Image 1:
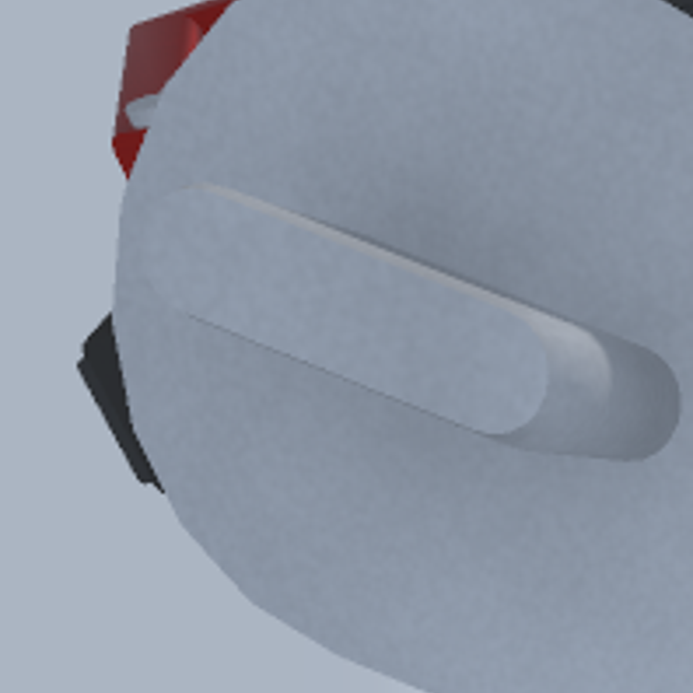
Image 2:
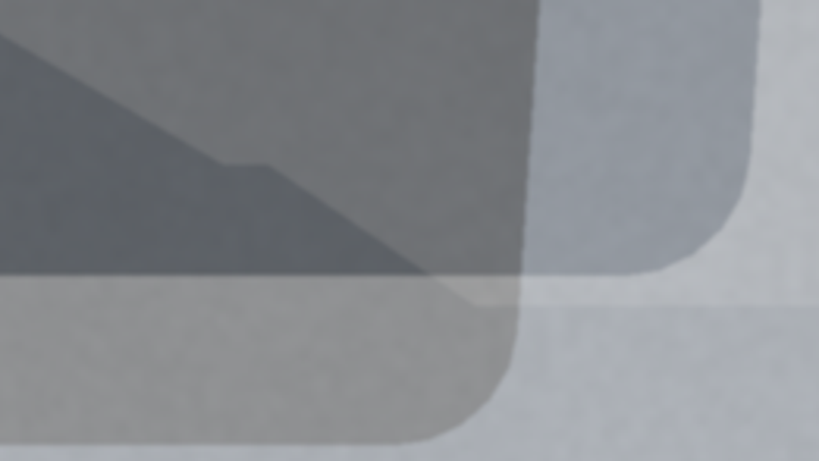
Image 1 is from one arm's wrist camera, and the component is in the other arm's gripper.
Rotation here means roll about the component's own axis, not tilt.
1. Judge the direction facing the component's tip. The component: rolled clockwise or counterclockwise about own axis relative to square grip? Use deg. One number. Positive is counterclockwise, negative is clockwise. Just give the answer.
-27
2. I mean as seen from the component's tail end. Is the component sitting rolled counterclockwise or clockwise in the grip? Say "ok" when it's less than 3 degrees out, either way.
counterclockwise
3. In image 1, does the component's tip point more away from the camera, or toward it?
toward
